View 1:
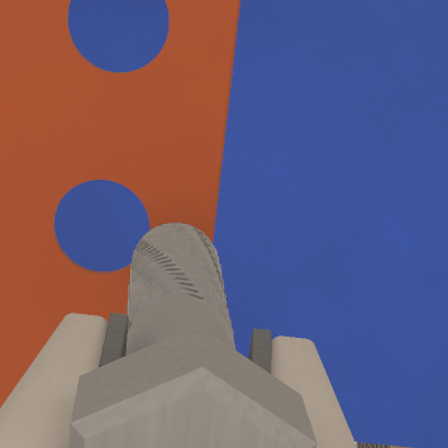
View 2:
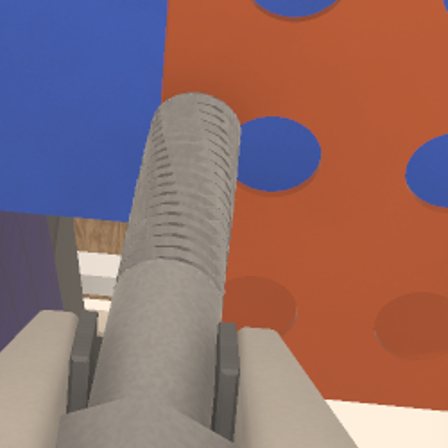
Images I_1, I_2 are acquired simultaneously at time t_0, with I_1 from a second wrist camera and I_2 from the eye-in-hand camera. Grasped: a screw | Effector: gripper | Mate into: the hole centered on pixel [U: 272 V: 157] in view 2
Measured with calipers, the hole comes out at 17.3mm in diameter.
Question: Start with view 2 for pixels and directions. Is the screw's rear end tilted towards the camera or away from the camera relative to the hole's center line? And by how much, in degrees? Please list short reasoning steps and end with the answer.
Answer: If it were straight, the screw would be seen about 34° from end-on
It's seen about 33° from end-on
Its rear end leans 34 - 33 = 1° towards the camera, so its tip points away from the camera
Final answer: towards, 1 degree
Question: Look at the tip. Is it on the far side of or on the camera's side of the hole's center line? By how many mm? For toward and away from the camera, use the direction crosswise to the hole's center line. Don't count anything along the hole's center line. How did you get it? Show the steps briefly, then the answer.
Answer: View 2: tip at [195, 128], hole at [272, 157]
View 1: tip at [175, 263], hole at [101, 227]
Let g be the gap along the axis, d the offset away from view 2's camera, and s the offset to the right in view 2
s ≈ -13.3 mm
In view 2 it looks -5.2 mm out along the axis: 0.57 g + 0.82 d + 0.05 s = -5.2
In view 1 it looks 0.5 mm out along the axis: 0.24 g - 0.9 d + 0.37 s = 0.5
Solving: g = 0.5 mm, d = -5.9 mm
Final answer: camera's side, 5.9 mm
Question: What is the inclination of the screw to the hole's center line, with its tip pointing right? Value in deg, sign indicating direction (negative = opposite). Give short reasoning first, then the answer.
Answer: Tip at [195, 128]
50 mm back along its center line: [163, 326]
If it were straight, that would be at [181, 330]
The difference has a component of 17.4 px left
At about 7.3 px/mm, that's 17.4 / 7.3 = 2.4 mm
Its rear end leans asin(2.4 / 50) = 3° that way, so its tip points right
Final answer: 3
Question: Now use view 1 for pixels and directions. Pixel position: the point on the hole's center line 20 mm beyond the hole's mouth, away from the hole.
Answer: [89, 255]
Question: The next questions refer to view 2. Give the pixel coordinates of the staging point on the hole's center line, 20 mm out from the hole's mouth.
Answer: [273, 229]
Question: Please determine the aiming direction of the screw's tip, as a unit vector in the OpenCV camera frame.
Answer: [0.14, -0.50, 0.86]
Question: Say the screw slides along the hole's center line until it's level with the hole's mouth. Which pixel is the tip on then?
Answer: [195, 127]
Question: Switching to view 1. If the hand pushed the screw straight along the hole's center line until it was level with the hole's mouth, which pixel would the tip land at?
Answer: [175, 262]
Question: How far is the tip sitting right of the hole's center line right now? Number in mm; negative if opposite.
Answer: 13.1
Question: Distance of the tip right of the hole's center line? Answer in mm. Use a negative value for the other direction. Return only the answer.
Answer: 13.1
